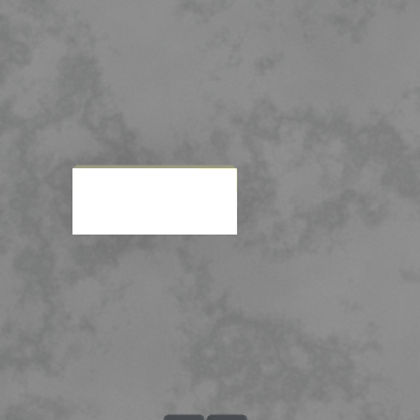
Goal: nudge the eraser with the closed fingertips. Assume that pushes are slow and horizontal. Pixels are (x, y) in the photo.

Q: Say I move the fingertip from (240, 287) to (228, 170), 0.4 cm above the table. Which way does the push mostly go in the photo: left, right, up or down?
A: up

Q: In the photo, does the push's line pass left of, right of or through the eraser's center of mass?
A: Right of it

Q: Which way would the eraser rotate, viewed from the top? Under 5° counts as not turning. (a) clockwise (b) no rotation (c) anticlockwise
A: c
